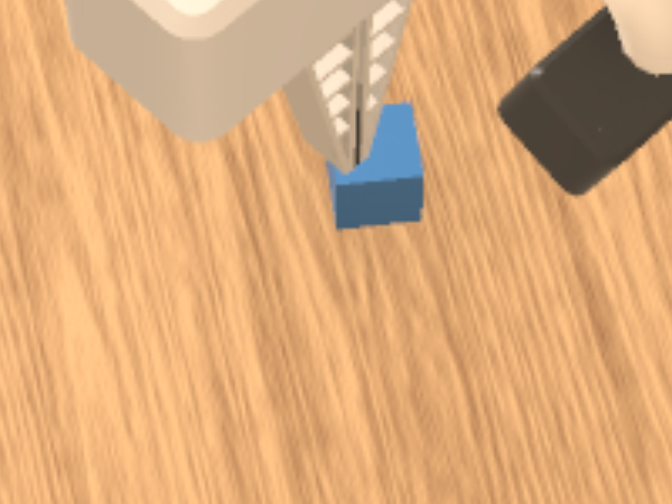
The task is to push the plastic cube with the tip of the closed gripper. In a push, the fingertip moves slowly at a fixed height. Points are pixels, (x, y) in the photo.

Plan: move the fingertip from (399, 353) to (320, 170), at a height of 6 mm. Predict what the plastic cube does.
It slides, and turns clockwise by about 60° (seen from above).
